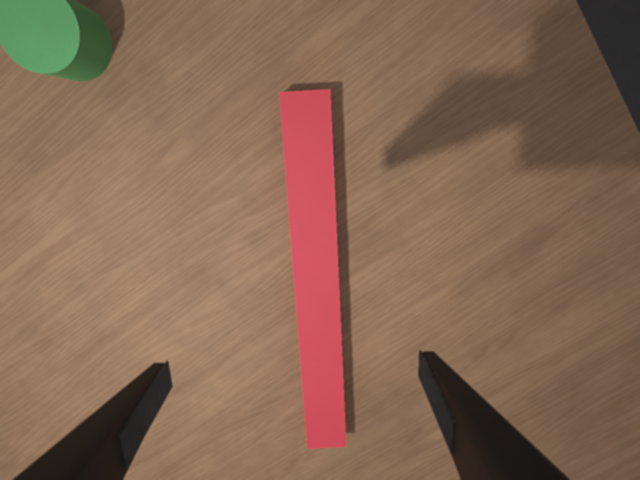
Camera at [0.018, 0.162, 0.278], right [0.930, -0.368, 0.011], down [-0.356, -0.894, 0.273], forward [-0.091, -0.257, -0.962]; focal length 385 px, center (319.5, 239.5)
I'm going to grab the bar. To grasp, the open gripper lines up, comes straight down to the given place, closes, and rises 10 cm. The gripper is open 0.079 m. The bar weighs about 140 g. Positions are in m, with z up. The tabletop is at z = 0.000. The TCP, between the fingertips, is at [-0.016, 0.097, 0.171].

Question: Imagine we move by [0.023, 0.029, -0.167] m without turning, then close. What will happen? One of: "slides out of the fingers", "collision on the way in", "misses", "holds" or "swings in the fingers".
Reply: holds

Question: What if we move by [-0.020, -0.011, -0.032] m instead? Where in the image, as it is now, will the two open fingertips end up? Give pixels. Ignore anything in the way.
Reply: [166, 364] and [359, 355]

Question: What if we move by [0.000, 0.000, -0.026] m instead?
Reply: [195, 332] and [400, 323]

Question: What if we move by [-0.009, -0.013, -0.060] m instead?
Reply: [211, 325] and [375, 318]

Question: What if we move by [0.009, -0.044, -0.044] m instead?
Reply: [269, 385] and [442, 378]

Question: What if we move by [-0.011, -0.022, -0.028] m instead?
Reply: [195, 383] and [390, 375]

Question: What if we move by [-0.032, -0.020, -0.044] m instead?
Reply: [164, 373] and [339, 365]
